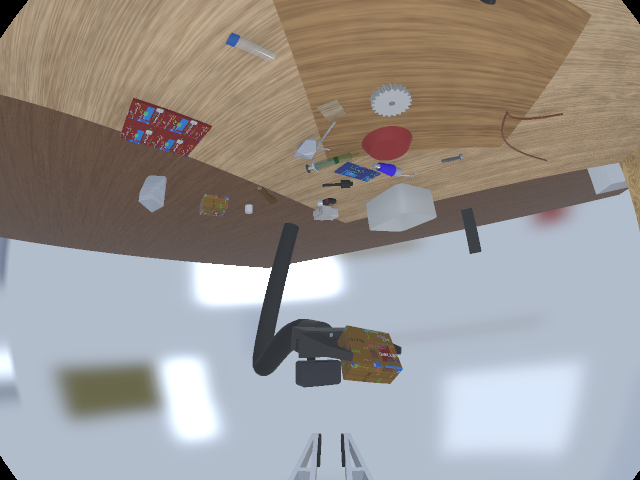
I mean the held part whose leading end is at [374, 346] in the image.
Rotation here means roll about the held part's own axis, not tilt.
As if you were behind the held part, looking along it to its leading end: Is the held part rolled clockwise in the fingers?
No
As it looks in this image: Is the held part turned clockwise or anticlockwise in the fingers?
Clockwise
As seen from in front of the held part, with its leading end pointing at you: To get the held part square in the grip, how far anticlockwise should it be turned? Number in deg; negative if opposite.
17
